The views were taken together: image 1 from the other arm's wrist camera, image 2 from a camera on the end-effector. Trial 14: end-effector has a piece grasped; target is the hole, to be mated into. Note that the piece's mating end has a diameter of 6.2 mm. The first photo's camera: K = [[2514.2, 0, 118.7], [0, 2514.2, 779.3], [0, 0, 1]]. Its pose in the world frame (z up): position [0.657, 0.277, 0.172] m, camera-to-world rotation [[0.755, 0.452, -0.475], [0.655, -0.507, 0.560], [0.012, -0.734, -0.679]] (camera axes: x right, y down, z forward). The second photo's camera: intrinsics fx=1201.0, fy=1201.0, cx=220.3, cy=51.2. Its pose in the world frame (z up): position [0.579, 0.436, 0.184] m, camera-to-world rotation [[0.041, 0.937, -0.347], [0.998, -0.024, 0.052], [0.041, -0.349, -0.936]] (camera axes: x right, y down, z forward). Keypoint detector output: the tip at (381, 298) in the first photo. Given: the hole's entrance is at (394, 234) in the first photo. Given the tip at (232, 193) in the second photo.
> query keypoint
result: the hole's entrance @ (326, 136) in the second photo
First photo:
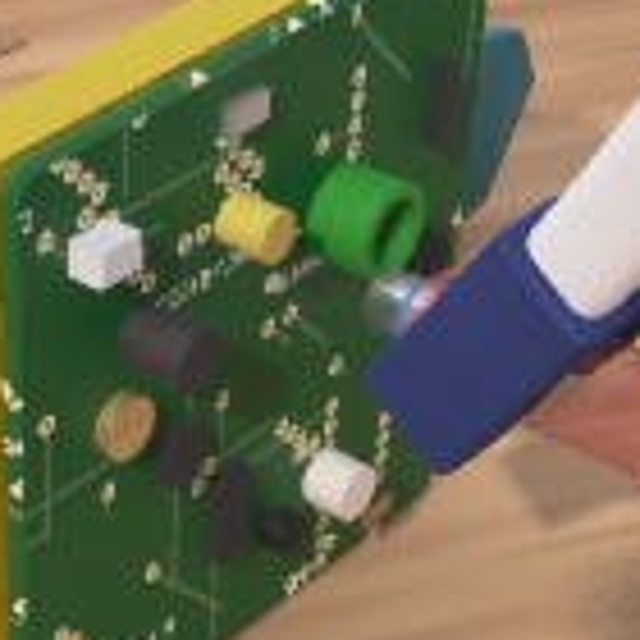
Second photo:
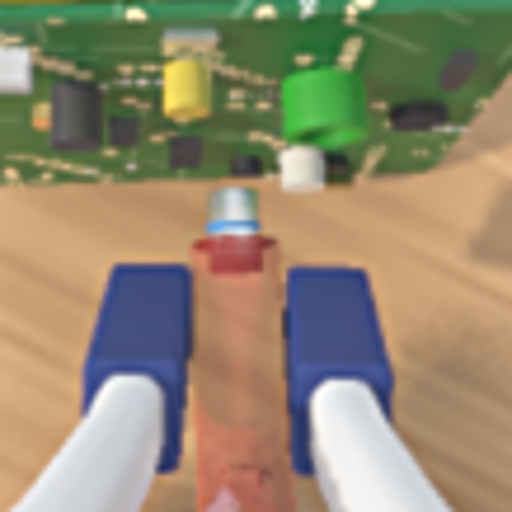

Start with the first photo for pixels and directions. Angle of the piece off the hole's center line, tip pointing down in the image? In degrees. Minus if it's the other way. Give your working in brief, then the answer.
Tip at (381, 298)
20 mm back along its center line: (564, 380)
If it were straight, that would be at (564, 380)
The difference has a component of 0.0 px up in the image
At about 11.66 px/mm, that's 0.0 / 11.66 = 0.0 mm
Its rear end leans asin(0.0 / 20) = 0° that way
So: 0
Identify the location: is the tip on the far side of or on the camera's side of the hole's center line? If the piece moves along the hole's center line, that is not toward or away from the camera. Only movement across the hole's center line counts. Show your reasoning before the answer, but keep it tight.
The first photo: tip at (381, 298), hole at (394, 234)
The second photo: tip at (232, 193), hole at (326, 136)
Let g be the gap along the axis, d the offset away from the first photo's camera, and s the offset downward in the first photo
s ≈ 5.8 mm
In the first photo it looks 1.2 mm out along the axis: 0.88 g + 0.48 d - 0.01 s = 1.2
In the second photo it looks -11.3 mm across the axis (right is positive): 0.72 d - 0.69 s = -11.3
Solving: g = 7.0 mm, d = -10.1 mm
So: camera's side
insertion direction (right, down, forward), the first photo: [-0.76, -0.45, 0.47]
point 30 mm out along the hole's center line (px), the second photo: (346, 398)
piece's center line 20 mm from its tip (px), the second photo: (240, 372)
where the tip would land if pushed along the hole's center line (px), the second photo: (230, 136)
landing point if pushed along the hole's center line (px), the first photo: (321, 271)
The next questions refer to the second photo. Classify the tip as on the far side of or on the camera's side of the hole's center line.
camera's side
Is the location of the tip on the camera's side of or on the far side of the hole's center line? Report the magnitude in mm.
2.4 mm to the camera's side
